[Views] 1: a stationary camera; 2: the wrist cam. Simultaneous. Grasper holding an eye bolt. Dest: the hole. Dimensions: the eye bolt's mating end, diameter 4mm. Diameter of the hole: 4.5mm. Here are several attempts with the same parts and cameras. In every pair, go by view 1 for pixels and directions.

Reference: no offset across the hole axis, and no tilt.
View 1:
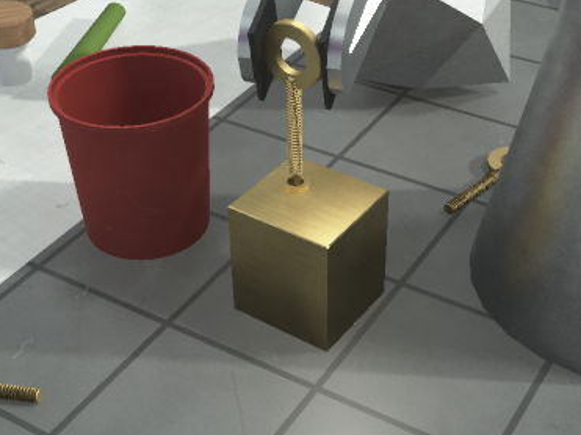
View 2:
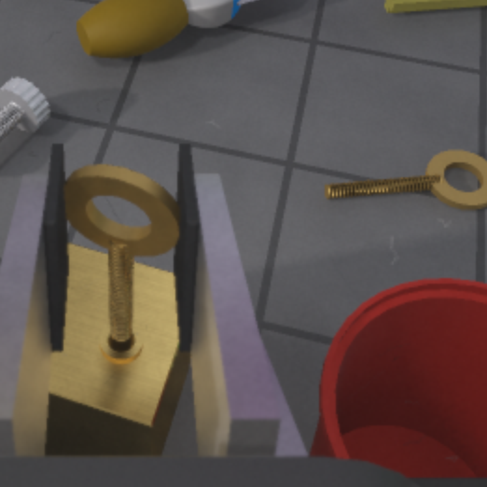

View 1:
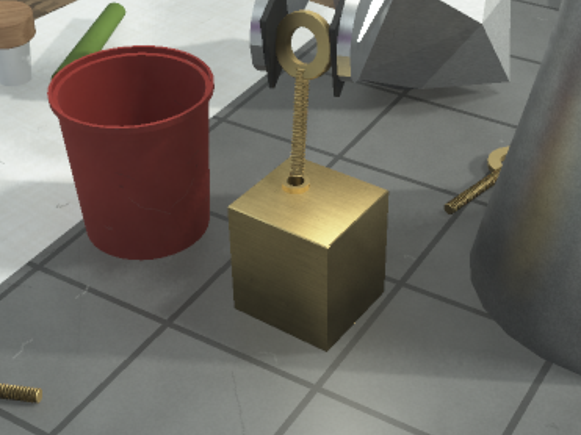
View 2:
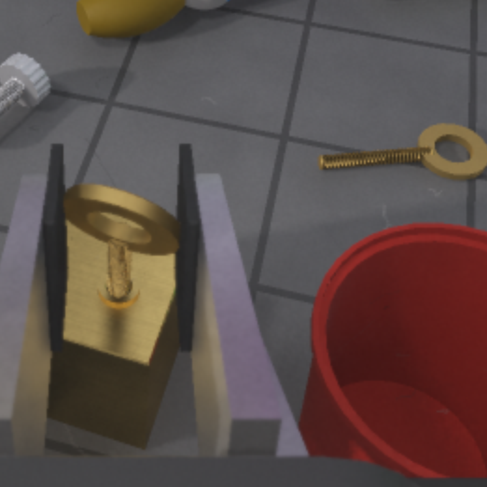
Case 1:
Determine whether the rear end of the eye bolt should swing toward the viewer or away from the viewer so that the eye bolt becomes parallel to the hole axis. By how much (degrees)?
Toward, 17°

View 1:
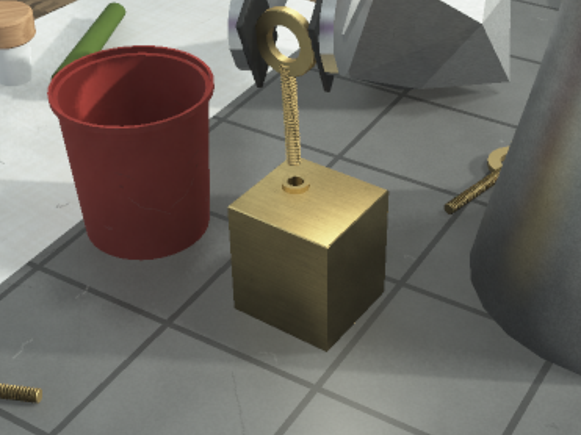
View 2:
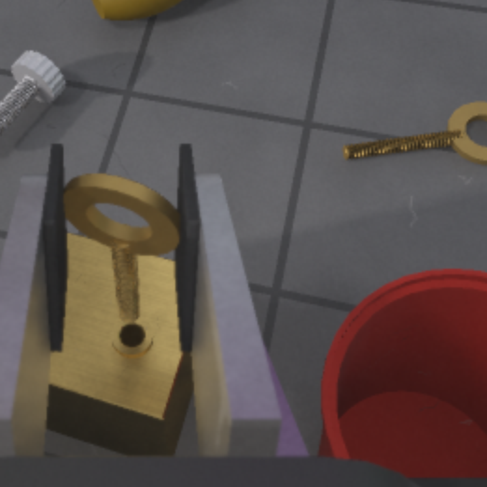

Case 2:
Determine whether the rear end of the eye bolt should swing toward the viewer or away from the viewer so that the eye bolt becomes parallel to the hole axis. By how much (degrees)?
Toward, 1°

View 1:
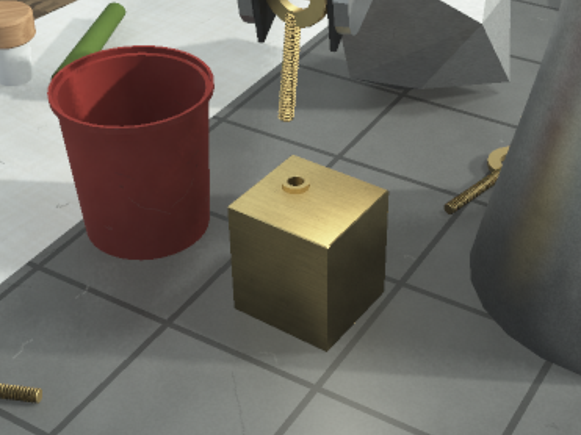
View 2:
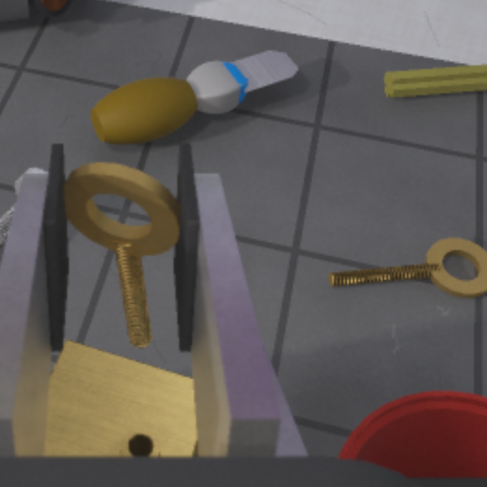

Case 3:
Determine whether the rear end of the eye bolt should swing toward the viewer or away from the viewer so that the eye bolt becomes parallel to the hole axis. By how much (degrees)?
Away, 3°

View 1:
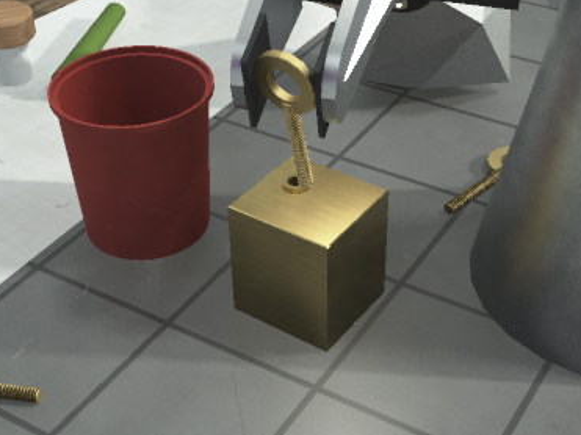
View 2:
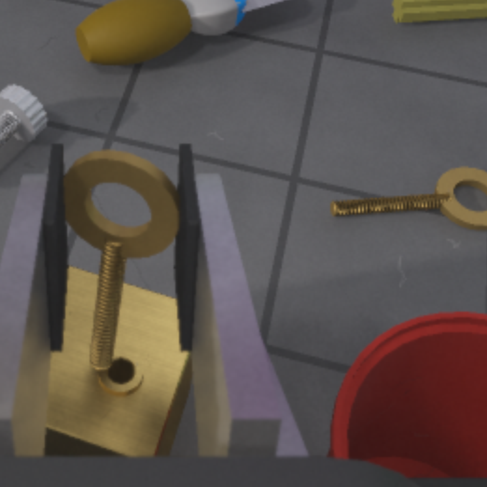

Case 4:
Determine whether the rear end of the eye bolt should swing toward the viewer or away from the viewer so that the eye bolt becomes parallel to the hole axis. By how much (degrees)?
Away, 10°

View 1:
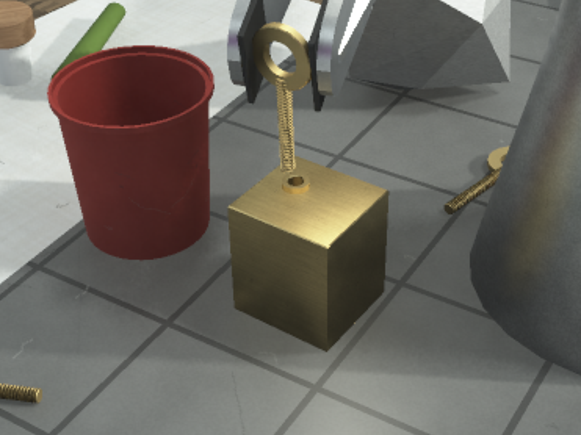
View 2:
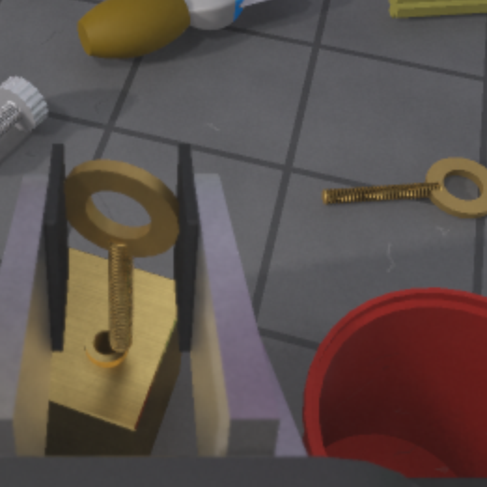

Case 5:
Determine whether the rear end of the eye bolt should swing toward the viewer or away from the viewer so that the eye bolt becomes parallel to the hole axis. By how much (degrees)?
Away, 4°
